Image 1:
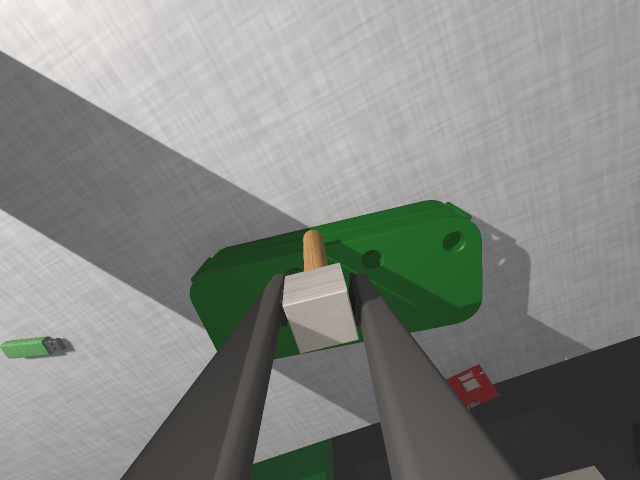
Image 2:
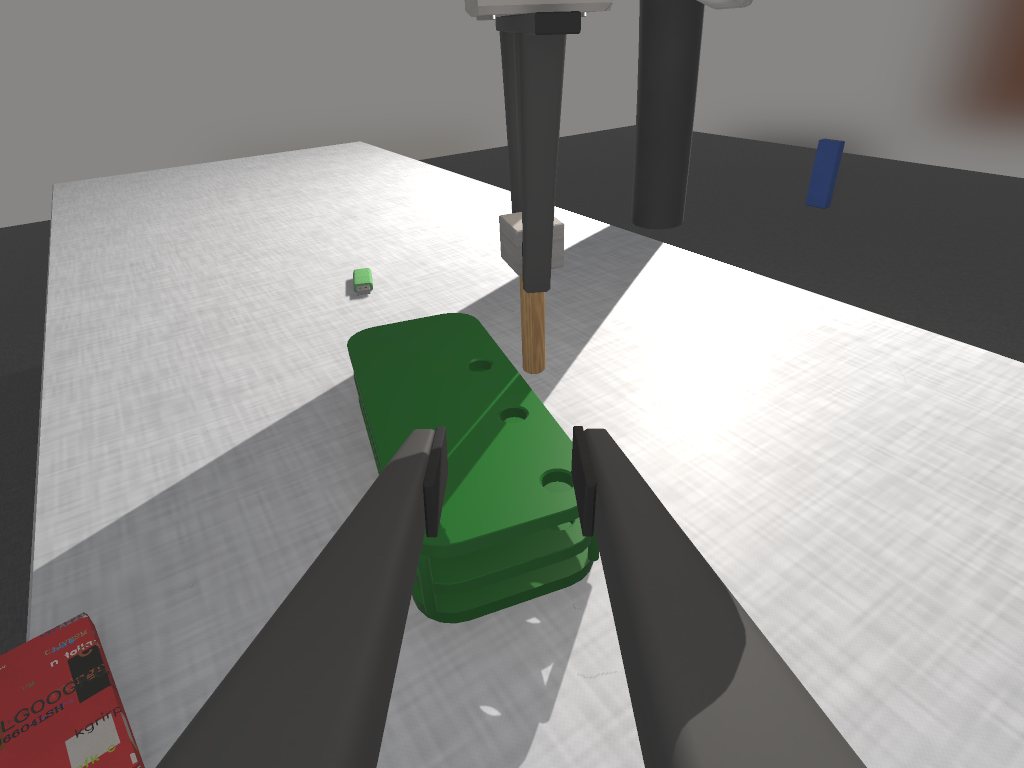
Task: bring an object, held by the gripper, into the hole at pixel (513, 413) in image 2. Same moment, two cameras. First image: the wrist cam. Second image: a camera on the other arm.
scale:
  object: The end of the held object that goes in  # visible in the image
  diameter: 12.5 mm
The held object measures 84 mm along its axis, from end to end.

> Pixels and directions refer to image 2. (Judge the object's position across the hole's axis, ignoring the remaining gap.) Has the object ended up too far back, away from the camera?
Yes
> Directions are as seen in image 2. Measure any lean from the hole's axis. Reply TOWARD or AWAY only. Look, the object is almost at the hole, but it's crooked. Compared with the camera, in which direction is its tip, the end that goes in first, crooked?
AWAY
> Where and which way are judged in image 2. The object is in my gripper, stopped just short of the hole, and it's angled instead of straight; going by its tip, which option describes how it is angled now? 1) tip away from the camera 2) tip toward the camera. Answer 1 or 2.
1
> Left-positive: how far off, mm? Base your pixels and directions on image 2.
-11.8 mm
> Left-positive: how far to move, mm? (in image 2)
11.8 mm
